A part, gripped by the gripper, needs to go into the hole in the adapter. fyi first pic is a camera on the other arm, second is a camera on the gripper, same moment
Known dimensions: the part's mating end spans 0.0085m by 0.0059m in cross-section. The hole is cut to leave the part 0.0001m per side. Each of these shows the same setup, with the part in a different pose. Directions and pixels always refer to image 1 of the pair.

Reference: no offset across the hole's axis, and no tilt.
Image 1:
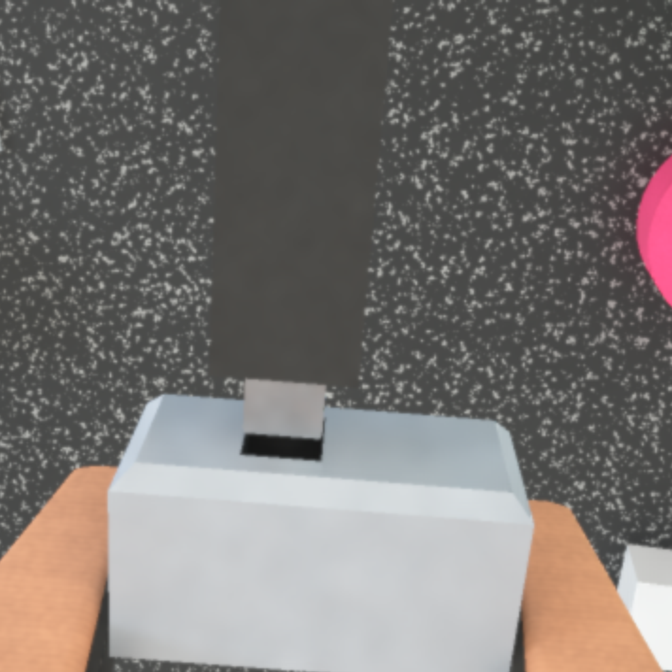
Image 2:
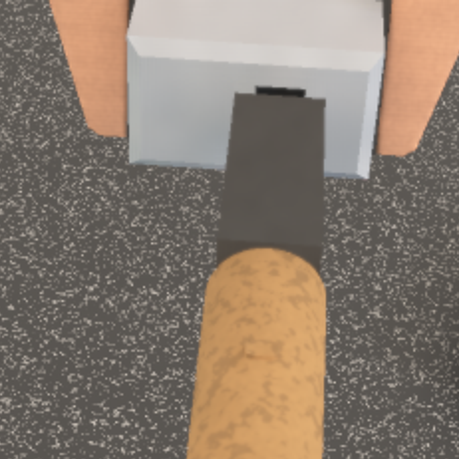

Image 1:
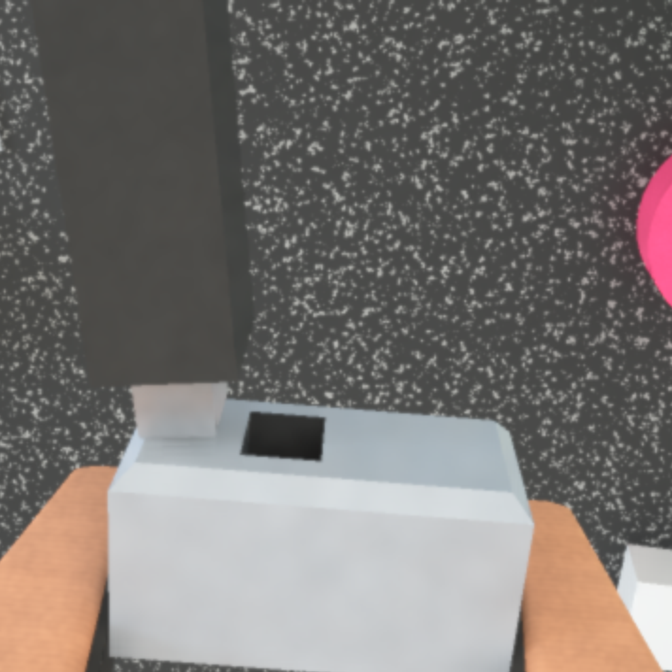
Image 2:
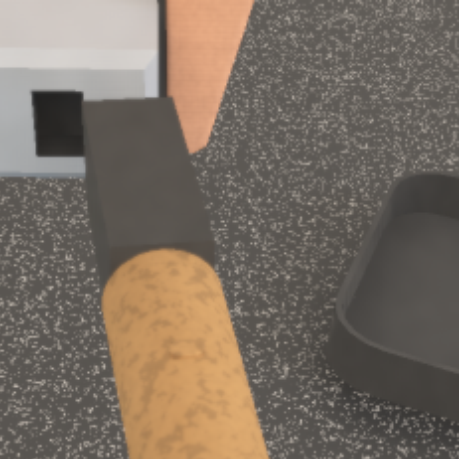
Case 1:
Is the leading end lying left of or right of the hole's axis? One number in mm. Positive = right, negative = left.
-7.8

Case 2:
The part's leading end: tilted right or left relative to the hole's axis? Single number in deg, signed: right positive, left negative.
7.2

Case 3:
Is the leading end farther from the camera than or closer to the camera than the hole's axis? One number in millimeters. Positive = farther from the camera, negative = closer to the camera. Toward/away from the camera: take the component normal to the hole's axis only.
1.1
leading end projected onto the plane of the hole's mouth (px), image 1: [185, 425]

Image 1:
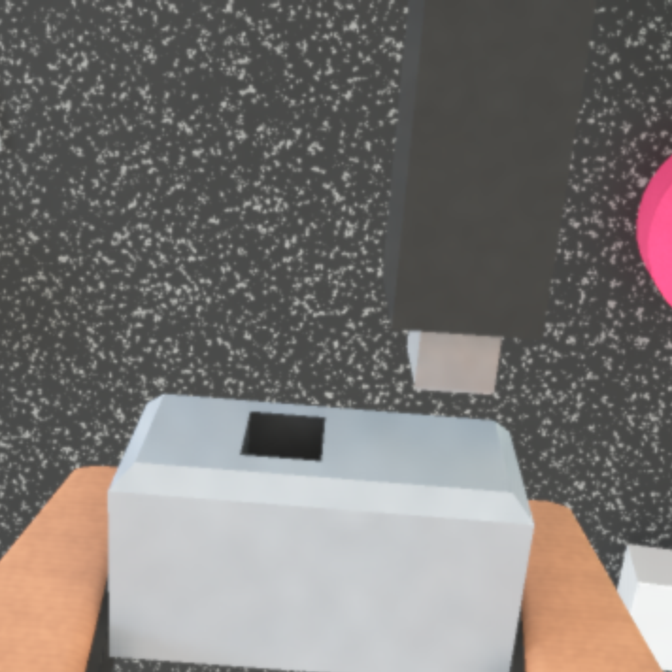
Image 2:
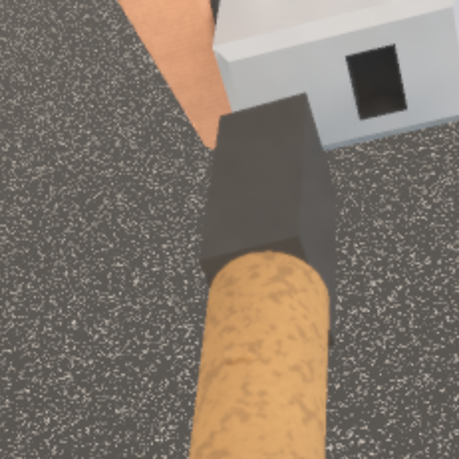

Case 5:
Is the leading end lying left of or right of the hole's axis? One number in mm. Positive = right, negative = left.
12.2

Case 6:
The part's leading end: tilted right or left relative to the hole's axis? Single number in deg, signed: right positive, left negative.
0.0

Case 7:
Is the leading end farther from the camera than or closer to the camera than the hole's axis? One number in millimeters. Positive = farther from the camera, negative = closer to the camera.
1.1
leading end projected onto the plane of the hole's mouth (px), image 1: [439, 444]

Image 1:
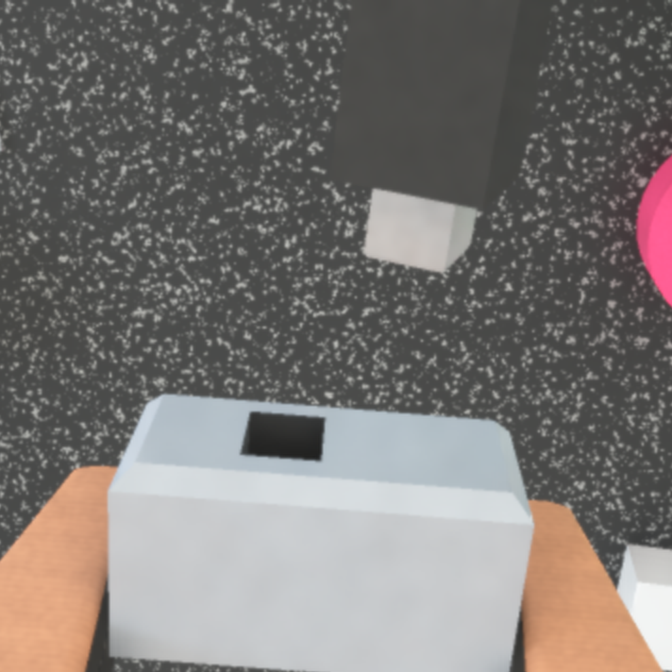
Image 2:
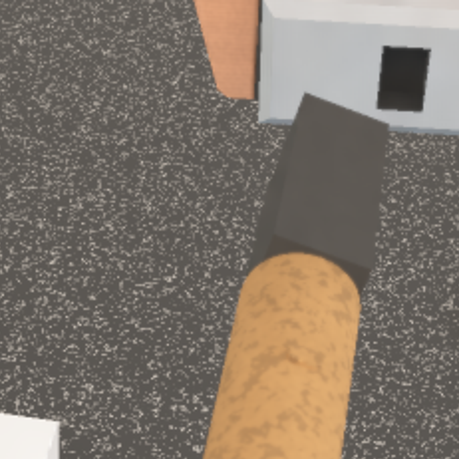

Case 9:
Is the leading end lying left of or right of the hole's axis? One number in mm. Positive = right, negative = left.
8.9

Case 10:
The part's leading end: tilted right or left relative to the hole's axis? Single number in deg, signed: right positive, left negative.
-2.8

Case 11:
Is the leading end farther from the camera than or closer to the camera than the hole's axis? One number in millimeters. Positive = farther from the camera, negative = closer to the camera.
0.6
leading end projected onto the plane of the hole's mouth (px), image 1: [397, 441]
